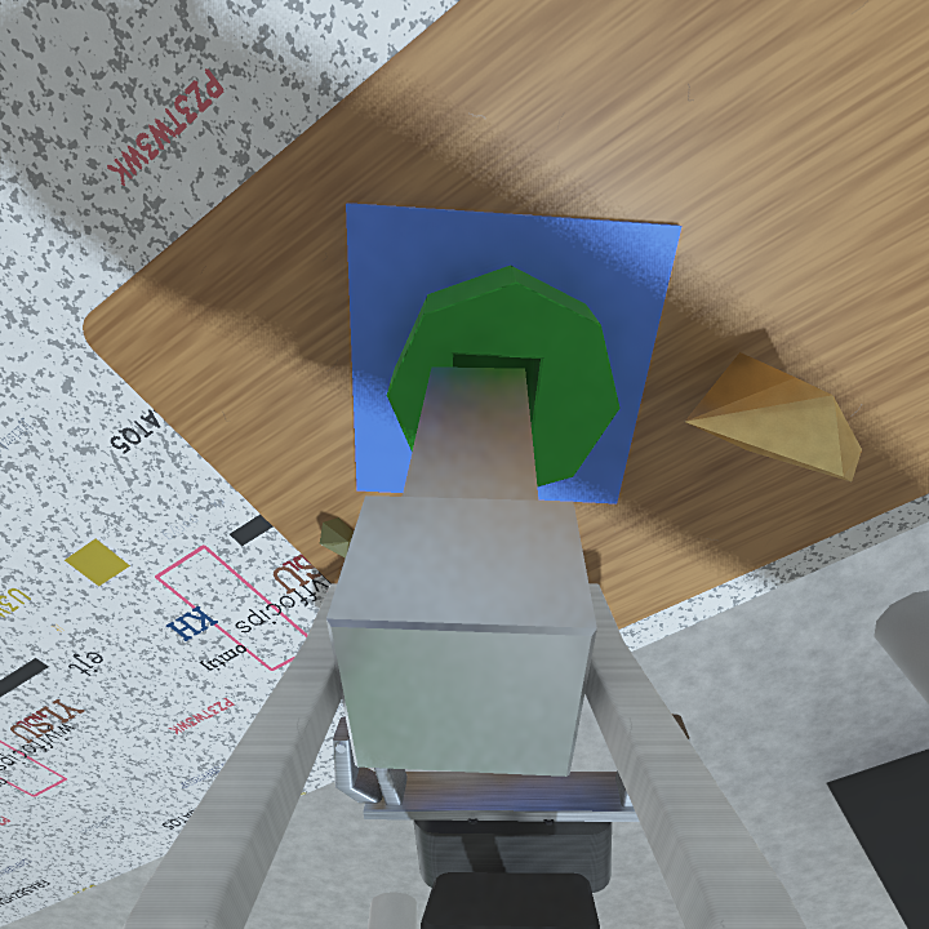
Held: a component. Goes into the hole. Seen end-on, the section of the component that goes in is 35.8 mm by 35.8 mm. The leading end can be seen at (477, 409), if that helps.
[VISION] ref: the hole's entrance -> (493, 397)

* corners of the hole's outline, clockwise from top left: (453, 354), (540, 359), (530, 437), (449, 433)
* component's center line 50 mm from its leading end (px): (473, 480)
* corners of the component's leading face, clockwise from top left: (431, 366), (525, 368), (520, 448), (434, 446)
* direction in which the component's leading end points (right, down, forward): [0.05, -0.55, 0.83]
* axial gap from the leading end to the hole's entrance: 23.9 mm
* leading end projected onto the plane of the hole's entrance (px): (476, 386)
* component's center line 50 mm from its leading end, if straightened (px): (481, 473)
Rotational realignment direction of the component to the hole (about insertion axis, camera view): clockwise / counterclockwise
clockwise
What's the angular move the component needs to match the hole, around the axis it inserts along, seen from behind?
4 degrees clockwise
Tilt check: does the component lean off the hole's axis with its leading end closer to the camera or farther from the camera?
closer
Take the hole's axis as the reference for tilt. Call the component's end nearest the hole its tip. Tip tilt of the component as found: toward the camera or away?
As found, the tip is tilted 3° toward the camera.
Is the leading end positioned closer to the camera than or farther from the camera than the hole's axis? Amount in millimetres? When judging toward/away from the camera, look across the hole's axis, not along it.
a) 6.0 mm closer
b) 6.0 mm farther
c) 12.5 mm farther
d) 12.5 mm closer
a
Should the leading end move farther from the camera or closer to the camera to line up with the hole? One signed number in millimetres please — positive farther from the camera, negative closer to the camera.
+6.0
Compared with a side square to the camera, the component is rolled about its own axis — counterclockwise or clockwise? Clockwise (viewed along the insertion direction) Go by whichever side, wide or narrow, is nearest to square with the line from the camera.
counterclockwise
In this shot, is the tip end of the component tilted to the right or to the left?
It's tilted to the right.
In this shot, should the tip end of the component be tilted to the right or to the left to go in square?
It should be tilted to the left.
